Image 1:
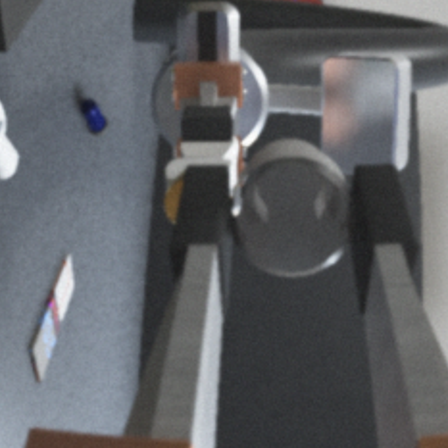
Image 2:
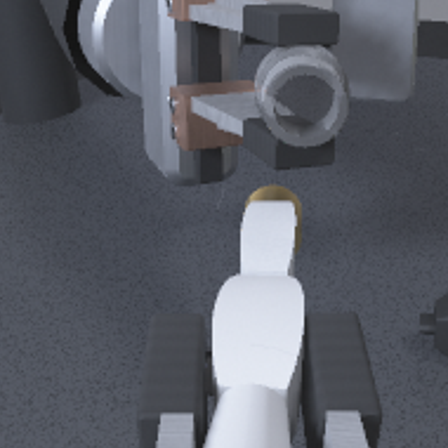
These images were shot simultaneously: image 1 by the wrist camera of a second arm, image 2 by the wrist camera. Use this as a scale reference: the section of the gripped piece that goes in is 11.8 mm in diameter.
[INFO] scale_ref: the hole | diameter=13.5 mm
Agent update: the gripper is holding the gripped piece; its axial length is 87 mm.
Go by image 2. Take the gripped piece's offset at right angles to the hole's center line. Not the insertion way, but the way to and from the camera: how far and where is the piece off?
19.8 mm too far from the camera
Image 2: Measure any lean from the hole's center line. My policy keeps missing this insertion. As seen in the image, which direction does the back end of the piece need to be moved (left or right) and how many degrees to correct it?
Right, 4 degrees
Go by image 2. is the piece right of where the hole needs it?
no
